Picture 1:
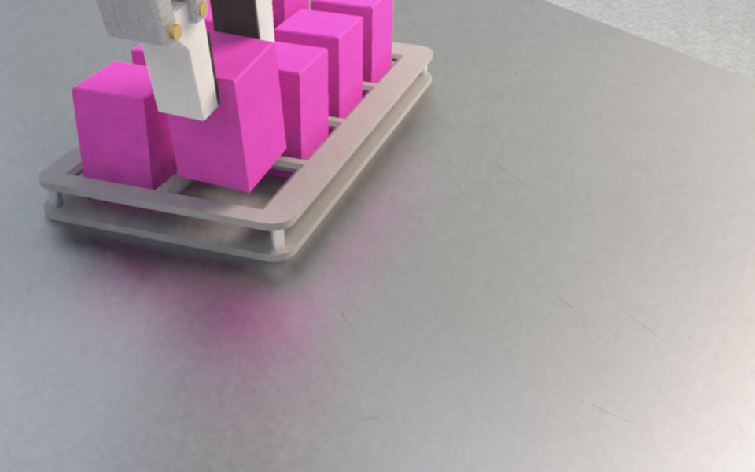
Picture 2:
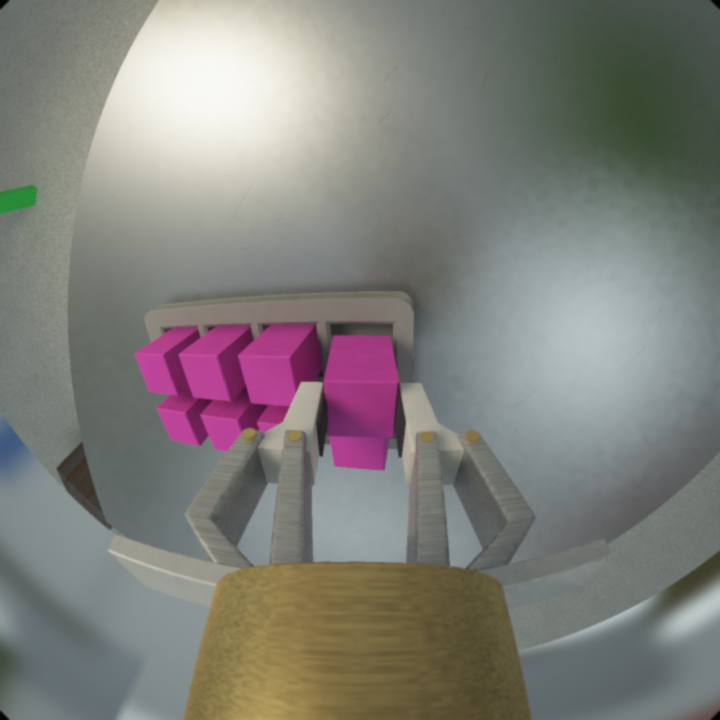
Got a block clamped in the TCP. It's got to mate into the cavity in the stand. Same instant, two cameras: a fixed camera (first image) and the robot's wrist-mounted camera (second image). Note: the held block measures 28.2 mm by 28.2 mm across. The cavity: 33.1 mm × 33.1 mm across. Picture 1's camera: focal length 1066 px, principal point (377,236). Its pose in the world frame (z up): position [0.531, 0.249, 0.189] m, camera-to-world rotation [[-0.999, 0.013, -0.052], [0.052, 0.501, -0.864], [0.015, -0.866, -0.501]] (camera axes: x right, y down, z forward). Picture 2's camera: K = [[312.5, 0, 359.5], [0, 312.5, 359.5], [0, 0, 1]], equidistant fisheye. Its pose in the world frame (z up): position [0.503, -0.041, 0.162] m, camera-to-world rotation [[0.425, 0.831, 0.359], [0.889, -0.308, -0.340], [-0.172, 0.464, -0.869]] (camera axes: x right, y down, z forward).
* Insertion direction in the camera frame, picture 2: [0.17, -0.46, 0.87]
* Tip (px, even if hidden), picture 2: (361,360)
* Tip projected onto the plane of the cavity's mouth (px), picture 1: (234,178)
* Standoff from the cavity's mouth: 5.8 mm
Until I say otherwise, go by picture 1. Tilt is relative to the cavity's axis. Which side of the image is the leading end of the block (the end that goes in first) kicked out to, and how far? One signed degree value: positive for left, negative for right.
-4°
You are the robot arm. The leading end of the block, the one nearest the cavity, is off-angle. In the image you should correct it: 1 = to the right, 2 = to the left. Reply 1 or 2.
2
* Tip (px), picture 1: (233,163)
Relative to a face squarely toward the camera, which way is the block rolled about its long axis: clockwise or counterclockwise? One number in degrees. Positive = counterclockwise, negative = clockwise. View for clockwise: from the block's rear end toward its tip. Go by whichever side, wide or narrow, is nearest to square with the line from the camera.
-34
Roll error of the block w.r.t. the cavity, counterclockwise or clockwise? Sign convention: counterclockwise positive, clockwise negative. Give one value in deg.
-4
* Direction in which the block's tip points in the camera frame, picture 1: [0.04, 0.78, 0.63]
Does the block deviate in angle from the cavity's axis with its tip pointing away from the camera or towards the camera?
Away
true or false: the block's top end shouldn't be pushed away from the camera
false
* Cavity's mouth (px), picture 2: (362,353)
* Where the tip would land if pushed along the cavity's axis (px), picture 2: (363,355)
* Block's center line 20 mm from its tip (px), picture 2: (361,380)
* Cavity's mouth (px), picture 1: (237,177)
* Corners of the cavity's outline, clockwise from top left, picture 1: (173,190), (215,152), (297,165), (260,206)
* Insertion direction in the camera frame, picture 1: [-0.02, 0.87, 0.50]
